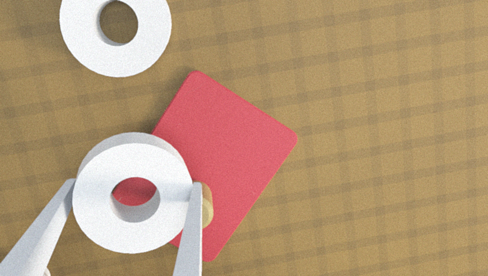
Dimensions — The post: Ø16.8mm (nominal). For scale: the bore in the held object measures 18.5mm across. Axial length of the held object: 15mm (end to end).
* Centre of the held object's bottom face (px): (133, 184)
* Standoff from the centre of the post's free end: 12.1 mm
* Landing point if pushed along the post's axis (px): (137, 174)
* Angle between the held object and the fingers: 24 deg
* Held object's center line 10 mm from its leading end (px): (134, 194)
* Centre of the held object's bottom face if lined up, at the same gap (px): (194, 227)
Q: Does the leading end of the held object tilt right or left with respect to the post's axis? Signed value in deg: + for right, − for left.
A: -8
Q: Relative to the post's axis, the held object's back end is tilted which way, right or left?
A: Right
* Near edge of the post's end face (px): (196, 202)
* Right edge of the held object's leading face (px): (188, 188)
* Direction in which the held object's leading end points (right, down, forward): [-0.24, -0.29, 0.93]
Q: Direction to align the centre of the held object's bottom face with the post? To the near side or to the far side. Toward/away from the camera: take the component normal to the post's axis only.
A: Far side
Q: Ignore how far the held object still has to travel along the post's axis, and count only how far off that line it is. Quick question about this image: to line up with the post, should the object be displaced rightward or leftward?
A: It should be displaced rightward.
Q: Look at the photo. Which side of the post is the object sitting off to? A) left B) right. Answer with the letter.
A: A
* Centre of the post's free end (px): (194, 215)
